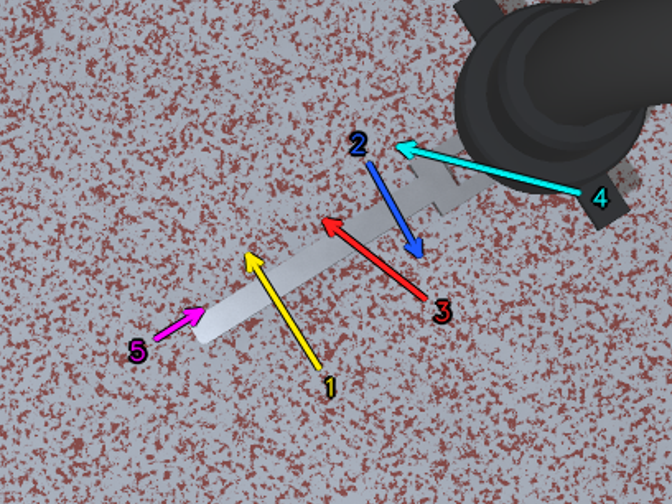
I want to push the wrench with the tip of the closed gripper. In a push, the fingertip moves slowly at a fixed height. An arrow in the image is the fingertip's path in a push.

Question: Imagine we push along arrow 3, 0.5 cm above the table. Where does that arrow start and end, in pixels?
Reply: From (424, 298) to (325, 220)

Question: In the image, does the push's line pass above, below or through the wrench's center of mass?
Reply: Through it

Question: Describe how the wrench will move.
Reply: It slides along with almost no turn.
